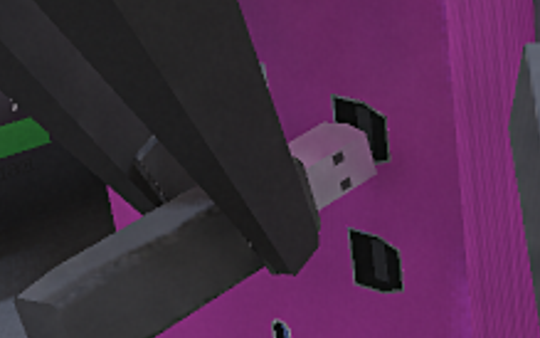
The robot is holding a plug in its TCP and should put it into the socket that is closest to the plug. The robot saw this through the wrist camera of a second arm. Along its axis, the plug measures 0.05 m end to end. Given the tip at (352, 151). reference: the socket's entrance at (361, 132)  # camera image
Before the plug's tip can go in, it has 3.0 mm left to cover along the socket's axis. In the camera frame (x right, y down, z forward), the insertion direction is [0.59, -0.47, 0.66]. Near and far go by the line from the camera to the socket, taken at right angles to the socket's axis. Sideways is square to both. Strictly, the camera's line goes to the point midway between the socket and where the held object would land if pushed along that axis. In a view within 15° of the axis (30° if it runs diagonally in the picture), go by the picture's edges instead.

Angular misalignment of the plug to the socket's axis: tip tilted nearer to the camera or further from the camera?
Nearer

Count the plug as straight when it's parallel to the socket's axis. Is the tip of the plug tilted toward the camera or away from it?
toward

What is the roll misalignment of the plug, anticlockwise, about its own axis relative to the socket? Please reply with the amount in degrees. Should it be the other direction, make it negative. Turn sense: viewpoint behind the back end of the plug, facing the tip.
13

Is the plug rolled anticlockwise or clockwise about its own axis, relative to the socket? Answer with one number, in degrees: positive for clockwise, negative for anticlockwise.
-13
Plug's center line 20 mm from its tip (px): (241, 219)
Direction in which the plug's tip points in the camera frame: [0.67, -0.45, 0.59]
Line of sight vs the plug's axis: 52°
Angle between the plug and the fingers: 71°
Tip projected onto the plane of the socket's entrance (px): (366, 141)
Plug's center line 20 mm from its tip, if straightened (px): (254, 223)
